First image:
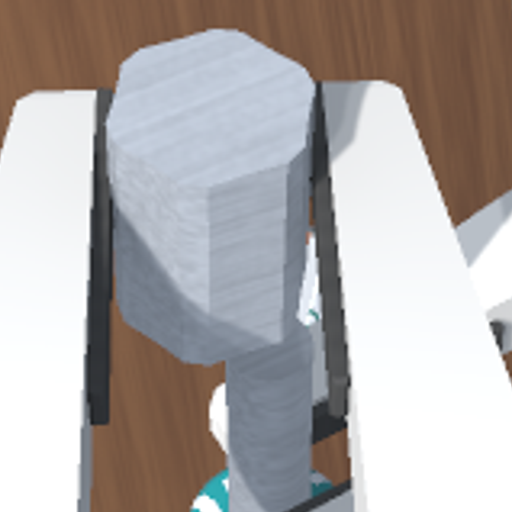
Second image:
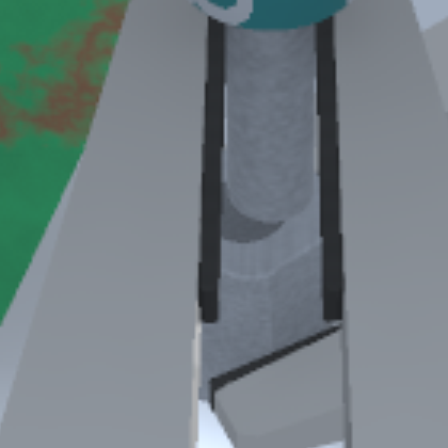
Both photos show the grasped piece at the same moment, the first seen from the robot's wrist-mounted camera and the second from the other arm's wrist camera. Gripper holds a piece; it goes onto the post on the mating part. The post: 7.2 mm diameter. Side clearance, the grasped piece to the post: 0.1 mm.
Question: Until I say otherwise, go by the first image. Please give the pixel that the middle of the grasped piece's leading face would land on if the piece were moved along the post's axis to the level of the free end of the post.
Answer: (214,344)
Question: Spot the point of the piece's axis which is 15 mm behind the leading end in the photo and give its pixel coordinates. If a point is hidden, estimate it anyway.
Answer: (211,159)
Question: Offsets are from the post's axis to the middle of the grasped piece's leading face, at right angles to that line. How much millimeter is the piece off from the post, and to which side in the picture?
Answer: 4.4 mm to the left
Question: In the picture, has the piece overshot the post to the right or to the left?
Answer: It has overshot to the left.
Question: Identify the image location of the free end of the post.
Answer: (269,344)
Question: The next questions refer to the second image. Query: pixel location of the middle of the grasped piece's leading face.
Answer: (245,209)
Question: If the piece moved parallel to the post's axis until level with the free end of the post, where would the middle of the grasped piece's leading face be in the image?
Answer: (244,154)
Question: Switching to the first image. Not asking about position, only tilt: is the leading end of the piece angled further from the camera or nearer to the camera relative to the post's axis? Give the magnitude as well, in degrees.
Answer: Further, 3 deg
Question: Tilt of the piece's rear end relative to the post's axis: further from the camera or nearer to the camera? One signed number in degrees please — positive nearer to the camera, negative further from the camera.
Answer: 3
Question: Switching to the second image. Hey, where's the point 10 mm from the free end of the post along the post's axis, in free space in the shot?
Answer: (270,264)
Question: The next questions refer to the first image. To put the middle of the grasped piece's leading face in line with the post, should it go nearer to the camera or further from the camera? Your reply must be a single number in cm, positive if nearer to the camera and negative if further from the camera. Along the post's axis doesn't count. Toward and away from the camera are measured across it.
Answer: 0.02
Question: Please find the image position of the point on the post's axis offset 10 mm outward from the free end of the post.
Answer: (268,262)
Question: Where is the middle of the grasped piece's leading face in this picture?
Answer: (212,286)
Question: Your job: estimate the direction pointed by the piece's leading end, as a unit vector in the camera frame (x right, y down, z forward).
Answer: [-0.01, 0.73, 0.69]
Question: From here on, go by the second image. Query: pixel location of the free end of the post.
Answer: (270,188)
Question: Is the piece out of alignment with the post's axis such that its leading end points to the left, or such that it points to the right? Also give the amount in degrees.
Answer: Left, 3 deg
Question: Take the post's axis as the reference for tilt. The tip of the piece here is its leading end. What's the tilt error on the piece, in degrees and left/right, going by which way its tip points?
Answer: 3° left
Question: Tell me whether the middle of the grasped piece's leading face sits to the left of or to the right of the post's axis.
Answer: Left
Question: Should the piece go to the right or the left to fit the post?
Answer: It should go to the right.
